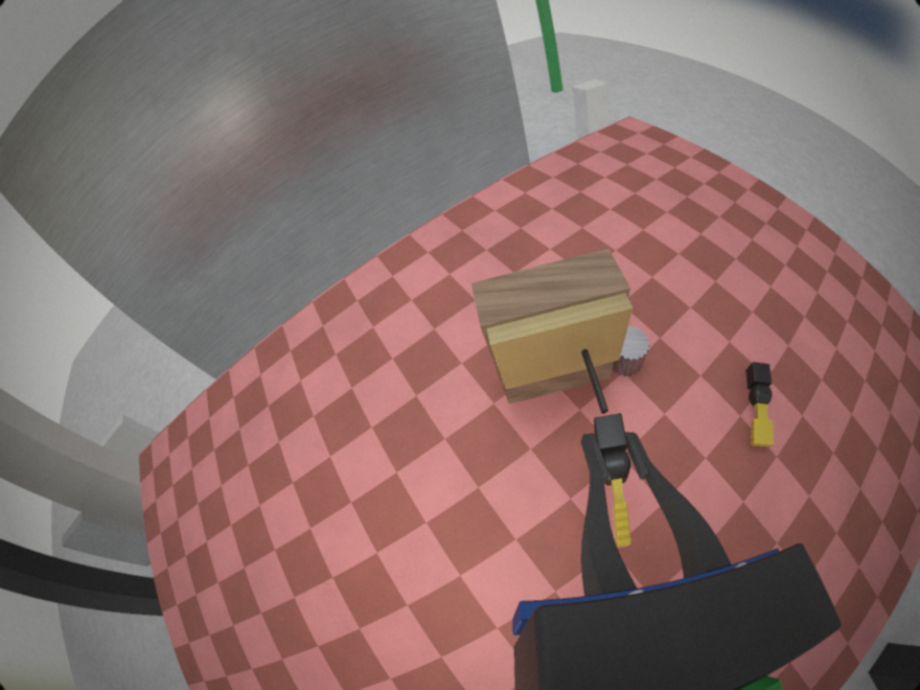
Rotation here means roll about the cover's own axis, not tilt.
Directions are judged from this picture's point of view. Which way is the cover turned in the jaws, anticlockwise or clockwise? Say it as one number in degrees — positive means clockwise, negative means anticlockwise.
-19
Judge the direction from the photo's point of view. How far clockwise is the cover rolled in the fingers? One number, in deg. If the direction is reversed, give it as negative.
-19
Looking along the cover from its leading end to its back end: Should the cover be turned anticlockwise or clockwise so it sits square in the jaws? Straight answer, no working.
anticlockwise
